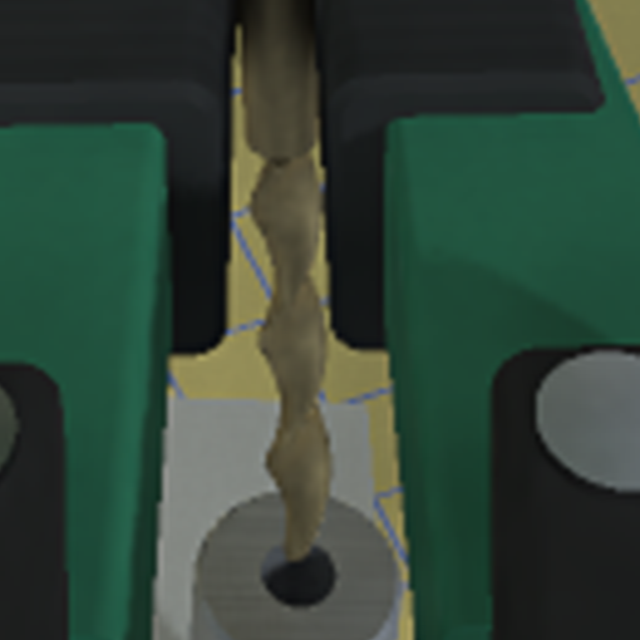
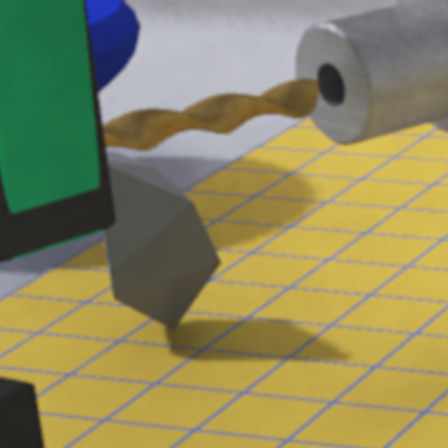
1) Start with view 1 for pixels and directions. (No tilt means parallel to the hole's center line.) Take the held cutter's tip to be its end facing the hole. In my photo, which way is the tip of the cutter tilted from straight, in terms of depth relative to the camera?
Away from the camera
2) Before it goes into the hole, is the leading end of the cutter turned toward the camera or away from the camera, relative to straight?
away
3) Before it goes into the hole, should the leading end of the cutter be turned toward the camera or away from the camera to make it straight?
toward
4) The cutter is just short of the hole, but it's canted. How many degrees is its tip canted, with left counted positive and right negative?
-5°
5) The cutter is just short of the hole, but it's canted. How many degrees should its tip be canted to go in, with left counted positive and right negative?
+5°
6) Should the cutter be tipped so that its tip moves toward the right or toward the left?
Its tip should move toward the left.
